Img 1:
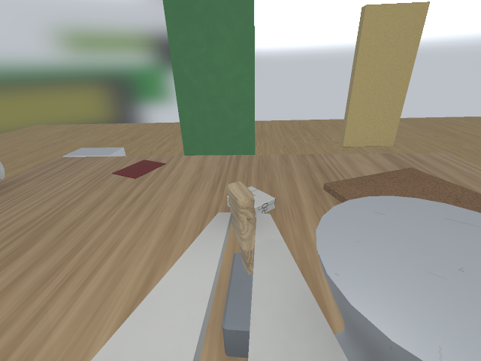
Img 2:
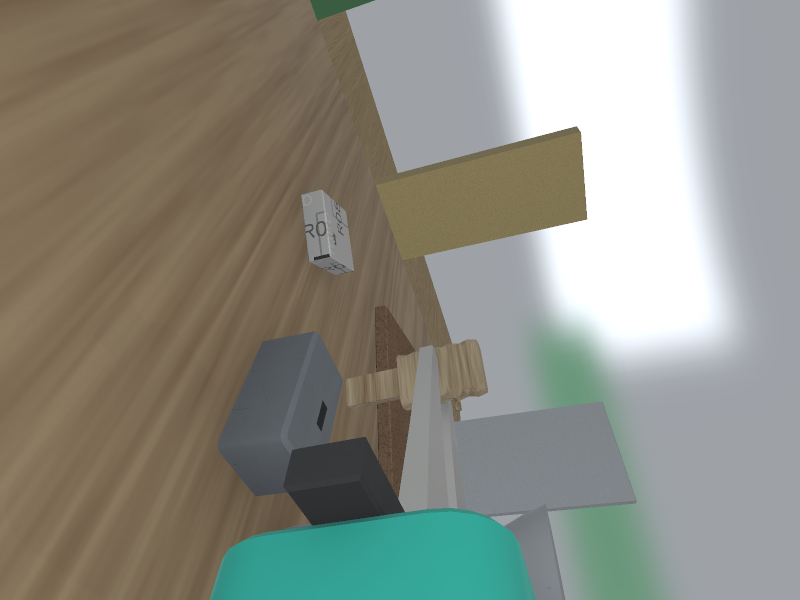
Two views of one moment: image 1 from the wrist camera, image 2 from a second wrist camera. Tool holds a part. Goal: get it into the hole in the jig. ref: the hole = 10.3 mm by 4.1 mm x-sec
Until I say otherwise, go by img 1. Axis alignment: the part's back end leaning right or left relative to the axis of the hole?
Left

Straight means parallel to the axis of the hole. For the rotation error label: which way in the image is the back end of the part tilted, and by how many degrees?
Left, 4°

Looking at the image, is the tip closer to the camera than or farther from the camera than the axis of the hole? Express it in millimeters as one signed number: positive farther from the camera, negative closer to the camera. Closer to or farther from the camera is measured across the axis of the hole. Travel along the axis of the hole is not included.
1.8

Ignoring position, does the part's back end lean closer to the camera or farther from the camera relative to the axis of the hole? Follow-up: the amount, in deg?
0°

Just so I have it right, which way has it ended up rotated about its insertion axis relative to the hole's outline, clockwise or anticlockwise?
Anticlockwise

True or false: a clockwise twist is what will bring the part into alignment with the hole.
True

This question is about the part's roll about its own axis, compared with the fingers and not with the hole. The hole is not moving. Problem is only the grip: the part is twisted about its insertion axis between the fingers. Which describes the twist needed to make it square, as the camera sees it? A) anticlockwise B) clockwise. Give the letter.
B
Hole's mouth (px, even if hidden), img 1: [261, 287]
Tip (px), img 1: [248, 267]
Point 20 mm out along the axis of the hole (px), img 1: [261, 258]
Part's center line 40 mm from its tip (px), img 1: [240, 201]
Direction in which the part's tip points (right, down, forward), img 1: [0.10, 0.90, 0.42]
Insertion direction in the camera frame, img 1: [0.03, 0.90, 0.43]
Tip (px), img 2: [348, 394]
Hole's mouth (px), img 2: [322, 415]
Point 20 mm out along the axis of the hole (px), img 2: [376, 407]
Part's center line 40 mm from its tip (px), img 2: [463, 369]
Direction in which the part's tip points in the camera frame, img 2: [-0.93, 0.24, 0.26]
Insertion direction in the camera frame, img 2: [-0.96, 0.19, 0.22]
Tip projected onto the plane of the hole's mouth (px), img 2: [315, 399]
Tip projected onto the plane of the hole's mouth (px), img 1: [248, 284]

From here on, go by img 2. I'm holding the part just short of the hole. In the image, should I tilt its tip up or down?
Up

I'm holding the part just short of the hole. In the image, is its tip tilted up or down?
Down
